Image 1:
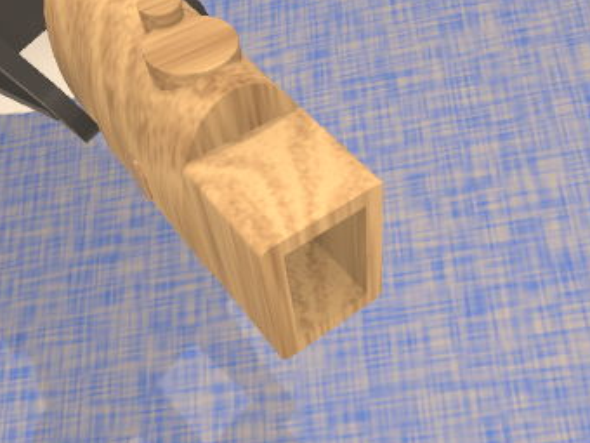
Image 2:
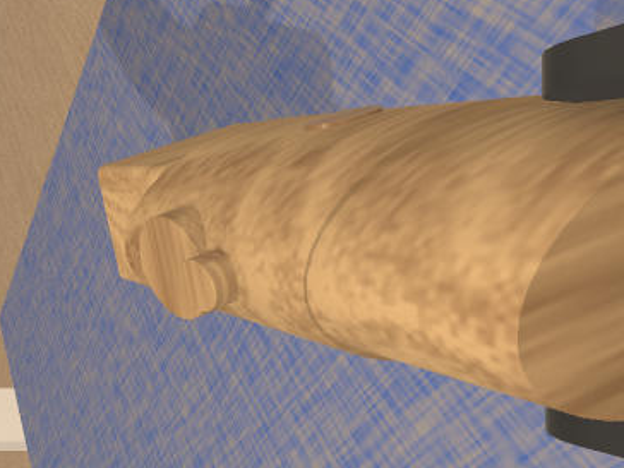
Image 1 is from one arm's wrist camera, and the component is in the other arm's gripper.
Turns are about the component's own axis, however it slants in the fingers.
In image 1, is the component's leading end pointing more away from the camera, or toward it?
toward

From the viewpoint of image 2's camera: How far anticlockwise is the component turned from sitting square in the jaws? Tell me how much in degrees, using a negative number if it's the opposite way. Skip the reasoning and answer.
17

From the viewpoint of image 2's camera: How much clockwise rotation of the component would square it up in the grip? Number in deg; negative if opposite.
17

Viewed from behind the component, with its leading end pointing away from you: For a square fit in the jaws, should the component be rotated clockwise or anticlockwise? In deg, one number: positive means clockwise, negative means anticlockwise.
17

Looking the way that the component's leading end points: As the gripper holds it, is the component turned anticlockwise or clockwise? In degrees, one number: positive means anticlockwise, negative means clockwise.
17
